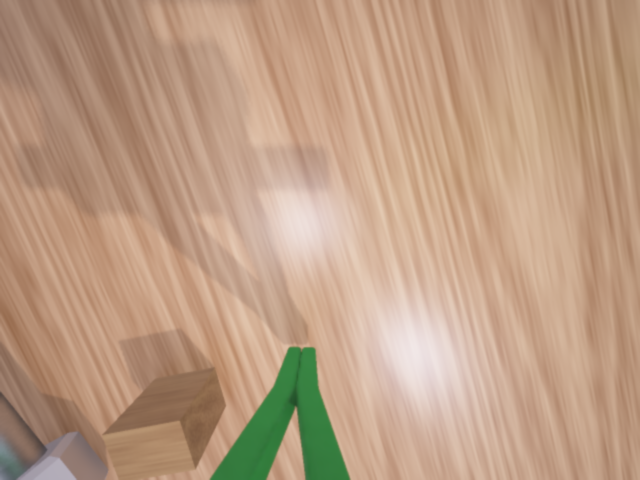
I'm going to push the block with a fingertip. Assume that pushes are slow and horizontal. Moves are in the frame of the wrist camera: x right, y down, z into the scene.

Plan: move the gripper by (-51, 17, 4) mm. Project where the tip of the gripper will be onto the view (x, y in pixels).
(191, 393)

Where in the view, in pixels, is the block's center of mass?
(172, 418)

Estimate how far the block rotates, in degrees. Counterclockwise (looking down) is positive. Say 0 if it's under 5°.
20

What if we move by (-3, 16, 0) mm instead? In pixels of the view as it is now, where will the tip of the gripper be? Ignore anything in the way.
(295, 394)

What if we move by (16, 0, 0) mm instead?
(337, 357)

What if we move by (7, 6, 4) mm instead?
(316, 368)

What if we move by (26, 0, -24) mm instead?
(368, 386)
